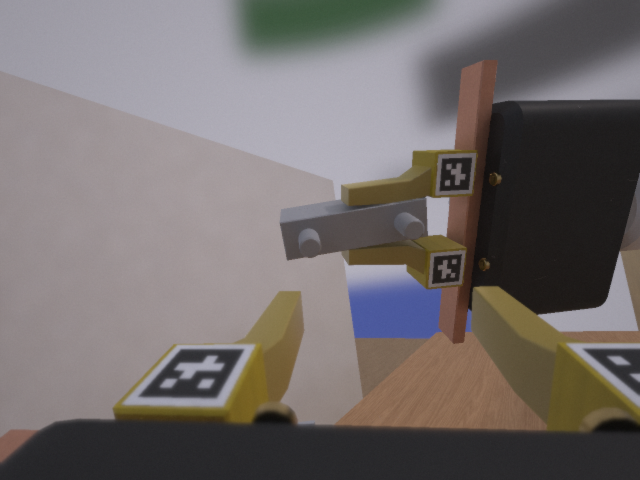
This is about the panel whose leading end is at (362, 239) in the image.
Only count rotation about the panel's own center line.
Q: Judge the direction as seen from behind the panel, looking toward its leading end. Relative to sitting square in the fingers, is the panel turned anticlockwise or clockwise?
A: clockwise
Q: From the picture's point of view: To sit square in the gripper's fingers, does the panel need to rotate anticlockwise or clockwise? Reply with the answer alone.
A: clockwise
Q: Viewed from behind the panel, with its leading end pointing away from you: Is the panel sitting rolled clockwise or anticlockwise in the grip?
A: clockwise
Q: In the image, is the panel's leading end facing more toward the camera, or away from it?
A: toward
